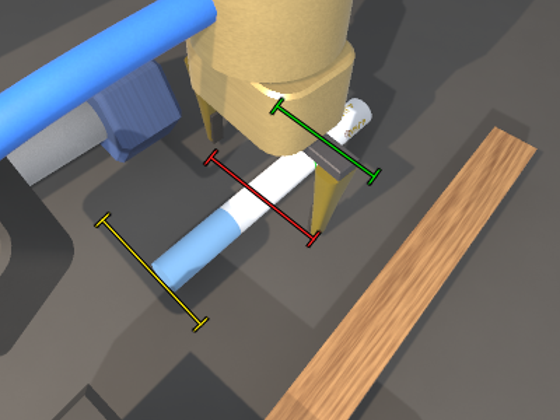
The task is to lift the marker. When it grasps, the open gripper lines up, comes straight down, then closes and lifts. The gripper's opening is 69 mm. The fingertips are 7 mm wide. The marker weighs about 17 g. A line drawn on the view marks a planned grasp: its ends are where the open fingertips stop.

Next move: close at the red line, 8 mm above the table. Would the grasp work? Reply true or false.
true
